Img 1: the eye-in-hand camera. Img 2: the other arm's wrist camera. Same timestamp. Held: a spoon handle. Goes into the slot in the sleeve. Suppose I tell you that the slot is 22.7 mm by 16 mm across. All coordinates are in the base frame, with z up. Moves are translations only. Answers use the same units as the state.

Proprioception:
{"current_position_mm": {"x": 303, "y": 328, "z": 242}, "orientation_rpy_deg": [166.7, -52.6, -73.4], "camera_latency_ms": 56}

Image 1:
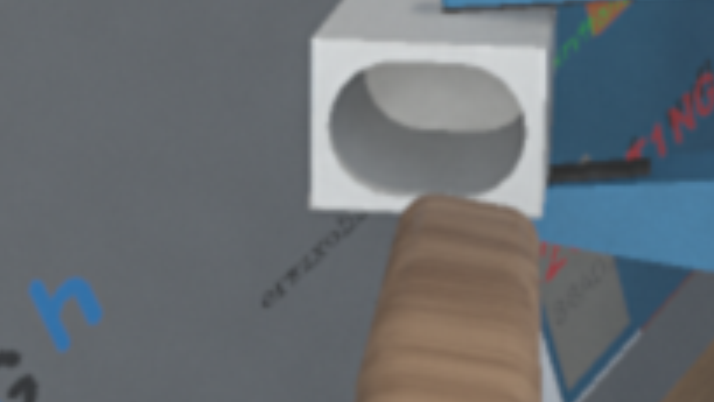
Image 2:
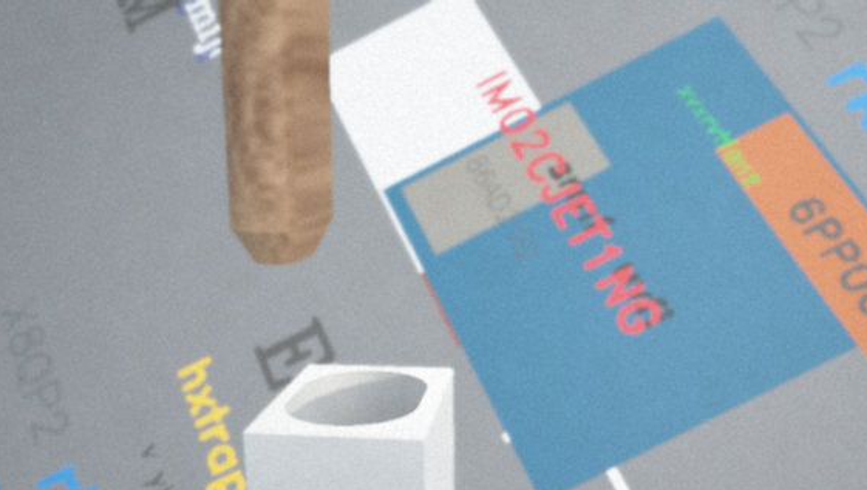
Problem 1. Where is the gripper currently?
{"x": 303, "y": 328, "z": 242}
